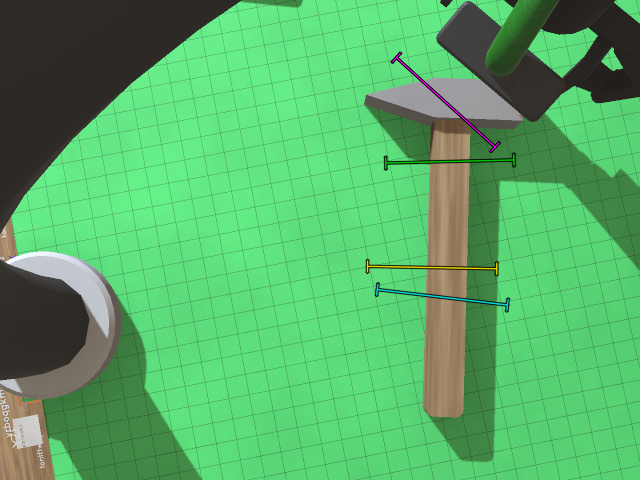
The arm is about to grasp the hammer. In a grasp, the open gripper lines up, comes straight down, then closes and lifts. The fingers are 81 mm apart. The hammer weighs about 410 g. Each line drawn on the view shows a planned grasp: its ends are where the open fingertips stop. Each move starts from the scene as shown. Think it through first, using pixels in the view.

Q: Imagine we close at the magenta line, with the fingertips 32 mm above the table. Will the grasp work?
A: Open fingertips: (396, 57) and (495, 146)
Way in: clear.
Between the pads: nothing. They close 7 mm short of it.
Answer: No.

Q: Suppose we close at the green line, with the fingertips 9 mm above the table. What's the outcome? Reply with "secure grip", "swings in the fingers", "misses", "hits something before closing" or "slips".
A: Open fingertips: (385, 163) and (513, 159)
Way in: clear.
The fingers overlap it by 10 mm from their tips.
Width at the pads: 22 mm
Once gripped, the pads press on it head-on.
Weight: about 410 g
Center of mass: (455, 121), 25 mm horizontally from the middle of where it's gripped
The pads can hold that.
Answer: secure grip
